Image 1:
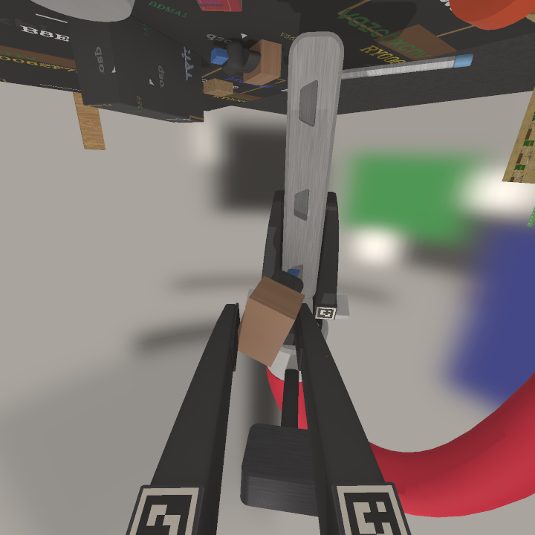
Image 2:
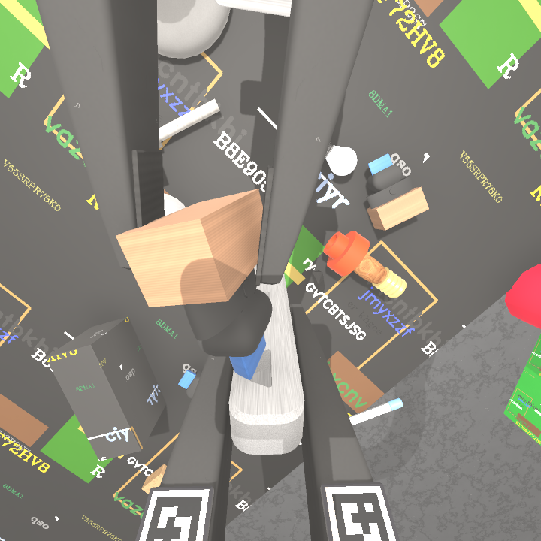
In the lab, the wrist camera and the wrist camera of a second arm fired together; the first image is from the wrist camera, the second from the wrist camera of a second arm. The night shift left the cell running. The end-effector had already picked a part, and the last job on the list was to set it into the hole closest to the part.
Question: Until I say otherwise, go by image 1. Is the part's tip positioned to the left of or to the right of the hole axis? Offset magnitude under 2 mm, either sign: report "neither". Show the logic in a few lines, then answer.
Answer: Leading end at [290, 277], hole at [296, 275]
Gap along the axis ≈ 2.8 mm
Pushed straight in, it lands at [291, 275]
Its miss has a component of 5.4 px left
Scale that way ≈ 1.43 px/mm
Offset = 5.4 / 1.43 = 3.8 mm
Answer: left

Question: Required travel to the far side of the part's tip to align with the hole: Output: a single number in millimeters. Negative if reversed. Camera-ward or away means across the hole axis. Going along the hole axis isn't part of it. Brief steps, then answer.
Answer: Image 1: leading end at [290, 277], hole at [296, 275]
Image 2: leading end at [250, 360], hole at [260, 366]
Let g be the gap along the axis, d the offset away from image 1's camera, and s the offset to the right in image 1
s ≈ -3.8 mm
In image 1 it looks 1.4 mm out along the axis: 0.56 g + 0.83 d + 0.01 s = 1.4
In image 2 it looks 2.2 mm out along the axis: 0.73 g - 0.68 d - 0.02 s = 2.2
Solving: g = 2.8 mm, d = -0.1 mm
Answer: 0.1

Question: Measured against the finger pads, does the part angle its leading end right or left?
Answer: right

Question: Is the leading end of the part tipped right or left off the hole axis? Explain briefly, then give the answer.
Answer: Leading end at [290, 277]
50 mm back along its center line: [265, 325]
If it were straight, that would be at [287, 330]
The difference has a component of 21.7 px left
At about 1.85 px/mm, that's 21.7 / 1.85 = 11.7 mm
Its back end leans asin(11.7 / 50) = 14° that way, so its leading end points right
Answer: right

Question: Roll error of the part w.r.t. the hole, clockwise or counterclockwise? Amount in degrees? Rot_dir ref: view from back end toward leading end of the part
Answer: 17 degrees clockwise

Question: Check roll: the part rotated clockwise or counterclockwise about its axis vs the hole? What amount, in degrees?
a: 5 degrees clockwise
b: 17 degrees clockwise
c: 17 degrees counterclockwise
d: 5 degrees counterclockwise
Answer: b

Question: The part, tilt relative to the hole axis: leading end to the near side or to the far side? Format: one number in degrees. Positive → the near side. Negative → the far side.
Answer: -2

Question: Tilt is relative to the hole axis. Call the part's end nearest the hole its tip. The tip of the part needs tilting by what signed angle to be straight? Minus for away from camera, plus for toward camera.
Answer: +2°
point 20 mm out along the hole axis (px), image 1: [295, 293]
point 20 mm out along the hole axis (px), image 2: [259, 322]
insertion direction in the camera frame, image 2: [0.00, 0.92, 0.40]
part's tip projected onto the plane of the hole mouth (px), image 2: [250, 366]
